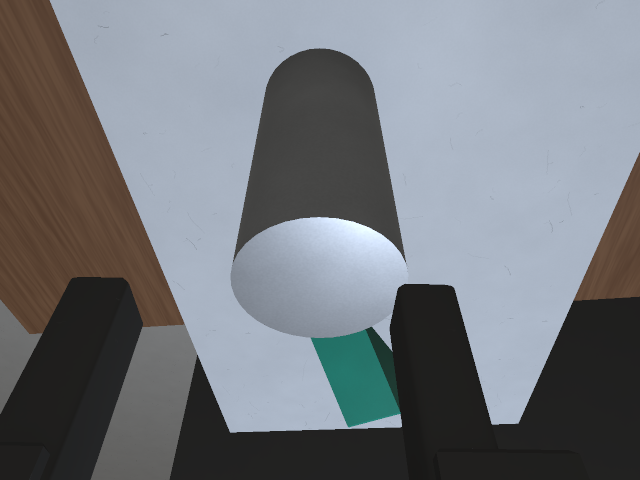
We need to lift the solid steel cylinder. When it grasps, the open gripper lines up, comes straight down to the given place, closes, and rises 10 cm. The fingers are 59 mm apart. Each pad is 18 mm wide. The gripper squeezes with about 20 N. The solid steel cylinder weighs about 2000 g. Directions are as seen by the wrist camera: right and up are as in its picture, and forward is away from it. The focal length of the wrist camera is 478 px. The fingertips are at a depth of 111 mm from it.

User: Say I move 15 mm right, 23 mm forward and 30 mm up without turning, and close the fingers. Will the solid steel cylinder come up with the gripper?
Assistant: No.
